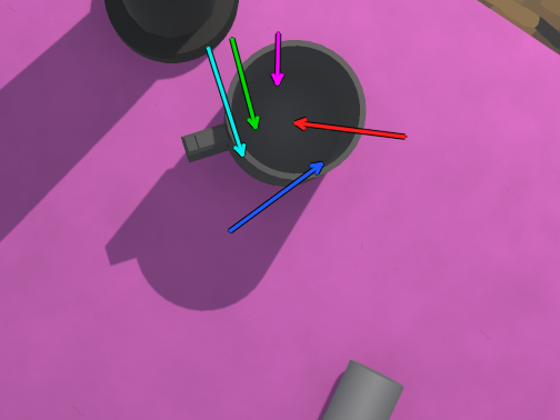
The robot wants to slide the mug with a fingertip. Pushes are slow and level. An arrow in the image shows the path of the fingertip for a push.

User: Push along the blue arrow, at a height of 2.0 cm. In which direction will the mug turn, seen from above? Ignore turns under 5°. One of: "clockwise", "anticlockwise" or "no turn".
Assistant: anticlockwise
